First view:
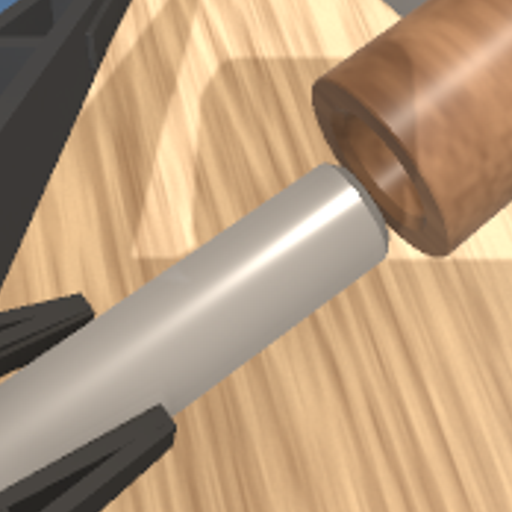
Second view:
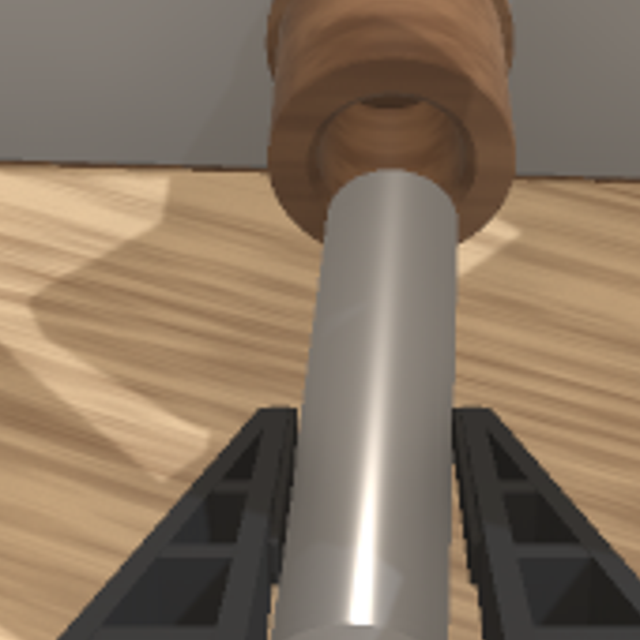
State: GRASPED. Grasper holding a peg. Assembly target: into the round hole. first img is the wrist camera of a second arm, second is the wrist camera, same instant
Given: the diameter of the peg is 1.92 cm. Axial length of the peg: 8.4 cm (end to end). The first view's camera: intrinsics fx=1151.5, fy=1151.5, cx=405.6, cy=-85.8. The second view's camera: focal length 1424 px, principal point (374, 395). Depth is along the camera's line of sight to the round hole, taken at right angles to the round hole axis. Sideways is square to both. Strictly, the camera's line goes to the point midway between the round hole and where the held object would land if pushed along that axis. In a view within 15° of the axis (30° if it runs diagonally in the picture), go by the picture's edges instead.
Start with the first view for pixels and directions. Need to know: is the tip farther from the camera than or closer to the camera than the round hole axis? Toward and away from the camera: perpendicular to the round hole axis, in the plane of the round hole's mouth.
farther
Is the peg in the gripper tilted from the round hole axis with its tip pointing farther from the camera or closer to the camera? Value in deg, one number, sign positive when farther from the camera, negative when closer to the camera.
-2
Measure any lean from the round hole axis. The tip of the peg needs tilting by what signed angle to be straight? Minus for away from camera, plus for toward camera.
-2°
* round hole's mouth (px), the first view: (377, 169)
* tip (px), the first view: (362, 204)
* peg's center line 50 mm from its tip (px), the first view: (100, 391)
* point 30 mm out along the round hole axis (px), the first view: (231, 283)
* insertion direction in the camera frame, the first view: [0.75, -0.50, 0.42]
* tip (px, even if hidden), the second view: (393, 215)
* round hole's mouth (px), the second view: (391, 165)
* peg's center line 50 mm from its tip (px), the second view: (373, 462)
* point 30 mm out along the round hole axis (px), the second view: (393, 297)
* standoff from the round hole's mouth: 4.1 mm
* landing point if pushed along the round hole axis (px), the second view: (392, 199)
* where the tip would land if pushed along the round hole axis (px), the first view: (380, 189)
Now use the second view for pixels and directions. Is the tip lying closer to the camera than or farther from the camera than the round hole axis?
farther
